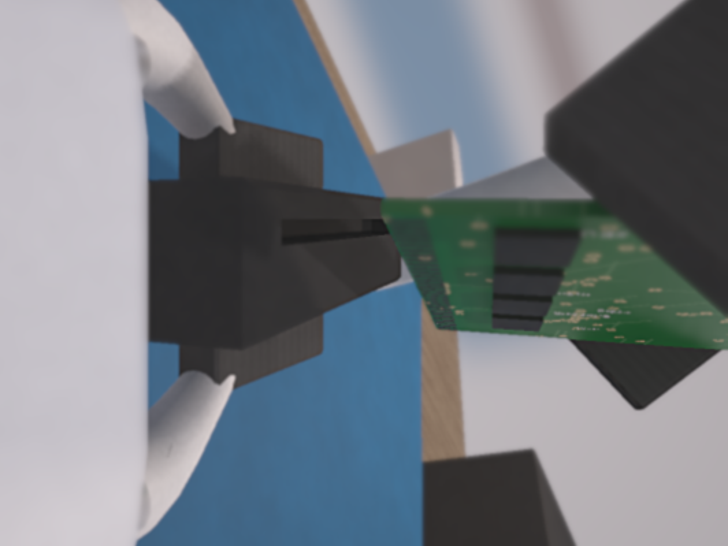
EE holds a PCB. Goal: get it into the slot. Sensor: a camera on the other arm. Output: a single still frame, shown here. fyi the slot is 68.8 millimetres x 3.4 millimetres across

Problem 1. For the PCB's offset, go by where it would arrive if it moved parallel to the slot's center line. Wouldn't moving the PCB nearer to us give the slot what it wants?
No
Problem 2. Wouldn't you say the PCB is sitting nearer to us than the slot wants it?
Yes
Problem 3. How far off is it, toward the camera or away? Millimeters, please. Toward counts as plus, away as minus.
+17 mm
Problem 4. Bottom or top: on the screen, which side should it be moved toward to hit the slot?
top
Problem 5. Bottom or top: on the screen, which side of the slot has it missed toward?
bottom
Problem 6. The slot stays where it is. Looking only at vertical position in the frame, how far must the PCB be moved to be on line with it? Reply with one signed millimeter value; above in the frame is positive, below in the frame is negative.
+9 mm
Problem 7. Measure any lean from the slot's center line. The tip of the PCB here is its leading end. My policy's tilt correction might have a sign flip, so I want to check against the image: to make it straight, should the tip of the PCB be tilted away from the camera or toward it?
The tip should be tilted away from the camera.
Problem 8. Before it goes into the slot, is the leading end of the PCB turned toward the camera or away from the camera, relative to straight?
toward
